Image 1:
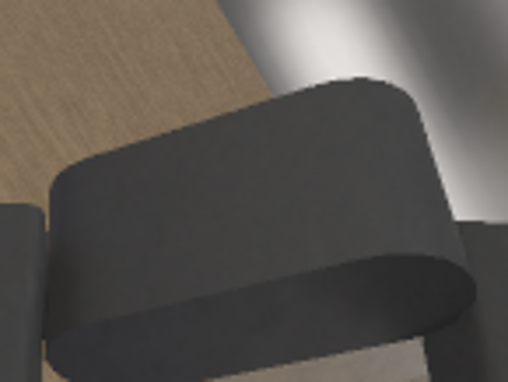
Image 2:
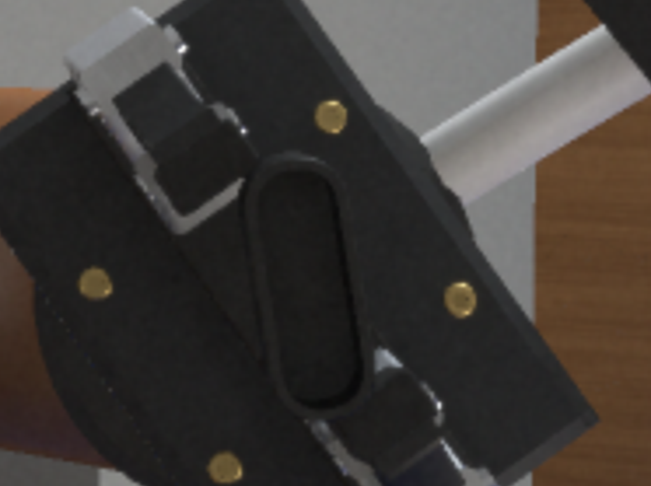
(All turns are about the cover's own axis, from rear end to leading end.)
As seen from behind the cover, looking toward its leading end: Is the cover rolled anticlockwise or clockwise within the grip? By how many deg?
Anticlockwise, 26°
